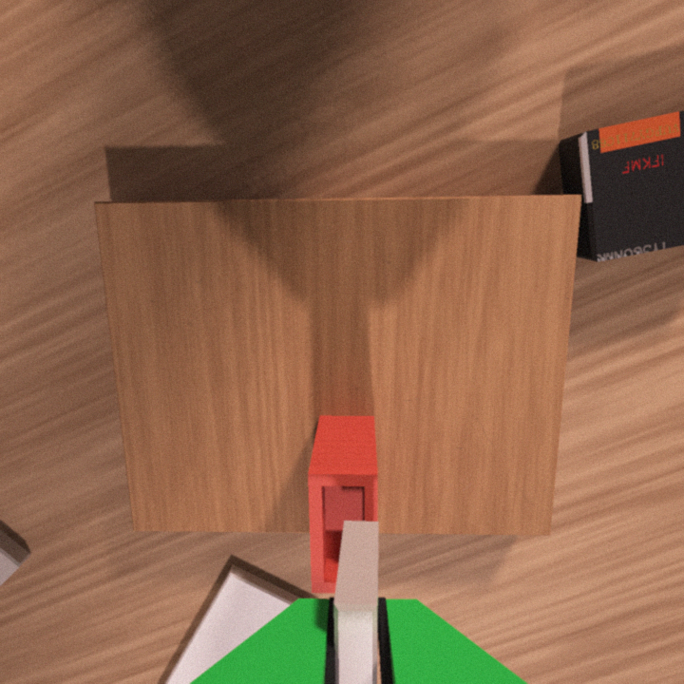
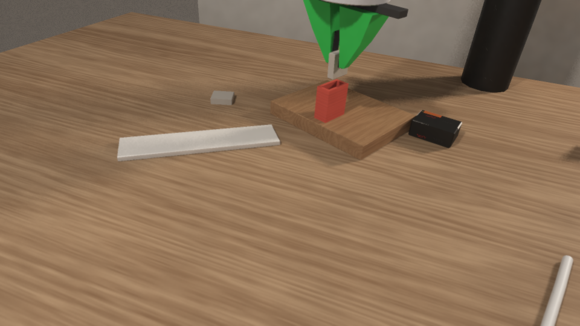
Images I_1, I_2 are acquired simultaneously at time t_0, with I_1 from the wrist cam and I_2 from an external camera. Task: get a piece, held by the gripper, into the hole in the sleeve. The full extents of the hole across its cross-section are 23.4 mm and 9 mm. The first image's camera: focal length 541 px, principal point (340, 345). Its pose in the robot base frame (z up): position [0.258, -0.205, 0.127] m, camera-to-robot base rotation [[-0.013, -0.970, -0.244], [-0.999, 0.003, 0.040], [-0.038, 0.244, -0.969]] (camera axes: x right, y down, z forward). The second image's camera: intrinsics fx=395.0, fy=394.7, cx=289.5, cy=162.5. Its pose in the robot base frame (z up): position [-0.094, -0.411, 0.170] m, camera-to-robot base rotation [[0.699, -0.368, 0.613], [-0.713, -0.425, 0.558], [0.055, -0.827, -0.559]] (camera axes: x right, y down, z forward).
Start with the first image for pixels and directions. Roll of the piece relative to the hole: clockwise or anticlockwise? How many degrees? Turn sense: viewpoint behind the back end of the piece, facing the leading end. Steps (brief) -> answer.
Across its leading end, its midline runs from (348, 565) to (374, 566)
Matched to the hole, that would run from (348, 565) to (374, 566)
So it's rolled about 0°
So: 0°
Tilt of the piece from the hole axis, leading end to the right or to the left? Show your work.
Leading end at (361, 566)
20 mm back along its center line: (356, 646)
If it were straight, that would be at (361, 645)
The difference has a component of 4.8 px to the left
At about 6.21 px/mm, that's 4.8 / 6.21 = 0.8 mm
Its back end leans asin(0.8 / 20) = 2° that way, so its leading end points to the right
So: Right
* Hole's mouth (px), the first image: (343, 535)
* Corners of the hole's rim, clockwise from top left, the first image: (321, 485), (364, 486), (364, 583), (323, 582)
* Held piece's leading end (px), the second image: (337, 76)
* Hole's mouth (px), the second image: (333, 84)
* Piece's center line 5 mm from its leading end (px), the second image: (337, 71)
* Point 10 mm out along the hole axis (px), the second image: (334, 74)
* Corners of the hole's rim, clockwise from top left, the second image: (321, 86), (337, 80), (344, 83), (328, 89)
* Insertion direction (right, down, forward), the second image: [-0.06, 0.83, 0.56]
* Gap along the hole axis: 9.7 mm
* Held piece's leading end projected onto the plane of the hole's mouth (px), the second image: (336, 86)
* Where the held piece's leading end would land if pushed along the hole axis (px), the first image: (361, 537)
